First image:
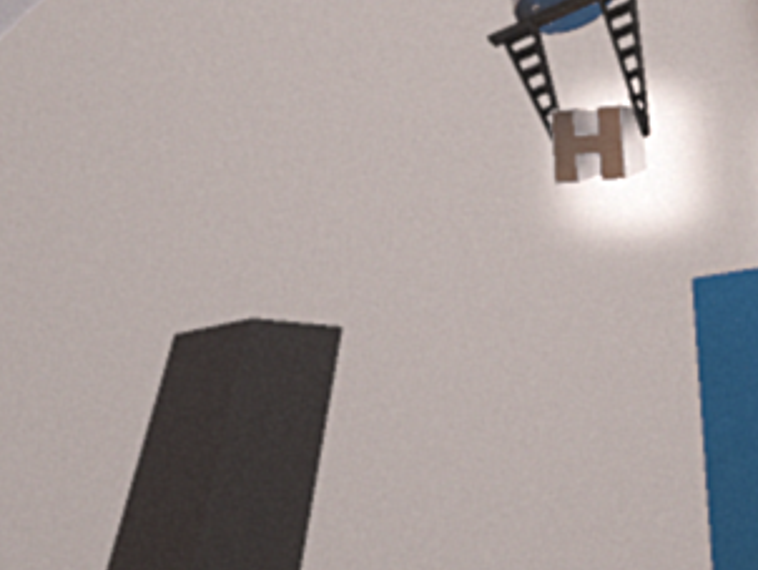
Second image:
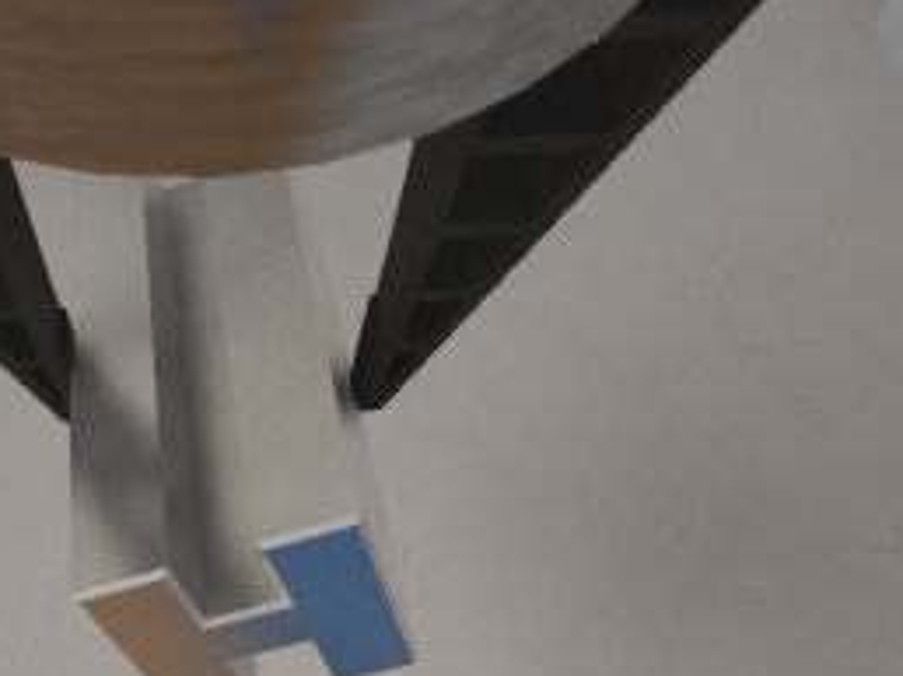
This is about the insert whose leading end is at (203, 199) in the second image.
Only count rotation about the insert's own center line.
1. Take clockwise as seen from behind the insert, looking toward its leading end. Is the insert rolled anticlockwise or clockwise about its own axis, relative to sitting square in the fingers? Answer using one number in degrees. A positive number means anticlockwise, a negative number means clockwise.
17.9
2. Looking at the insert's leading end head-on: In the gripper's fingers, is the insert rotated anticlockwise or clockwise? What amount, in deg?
Clockwise, 17.9 deg
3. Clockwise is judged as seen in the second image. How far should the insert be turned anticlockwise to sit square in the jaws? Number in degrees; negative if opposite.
-17.9
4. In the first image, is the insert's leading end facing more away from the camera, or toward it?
Toward
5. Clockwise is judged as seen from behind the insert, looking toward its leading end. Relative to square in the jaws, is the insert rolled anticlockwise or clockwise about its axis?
Anticlockwise
